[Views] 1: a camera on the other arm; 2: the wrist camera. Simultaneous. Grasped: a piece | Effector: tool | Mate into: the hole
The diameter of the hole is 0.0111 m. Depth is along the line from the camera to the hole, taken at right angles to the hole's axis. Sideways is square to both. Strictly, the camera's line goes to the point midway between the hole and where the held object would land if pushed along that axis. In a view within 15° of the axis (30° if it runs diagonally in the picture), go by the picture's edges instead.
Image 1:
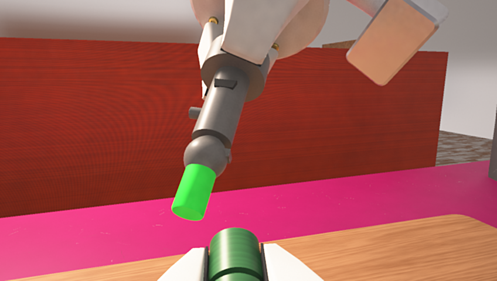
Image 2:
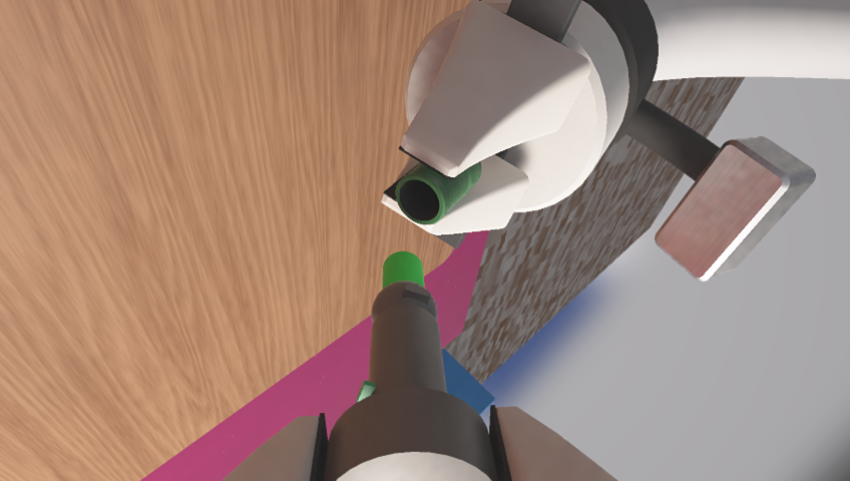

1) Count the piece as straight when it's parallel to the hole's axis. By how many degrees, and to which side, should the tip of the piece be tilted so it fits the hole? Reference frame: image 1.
12.9° to the right

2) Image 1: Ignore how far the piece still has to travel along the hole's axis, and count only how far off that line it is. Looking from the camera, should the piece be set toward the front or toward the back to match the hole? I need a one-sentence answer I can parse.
It should be set toward the back.

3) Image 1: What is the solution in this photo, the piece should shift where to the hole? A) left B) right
B

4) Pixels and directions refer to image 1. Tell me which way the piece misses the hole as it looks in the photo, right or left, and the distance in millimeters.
Left, 13.8 millimeters

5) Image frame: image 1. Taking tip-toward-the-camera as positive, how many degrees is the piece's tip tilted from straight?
-29.0 degrees

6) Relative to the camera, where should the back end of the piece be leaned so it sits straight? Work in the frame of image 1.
Away from the camera
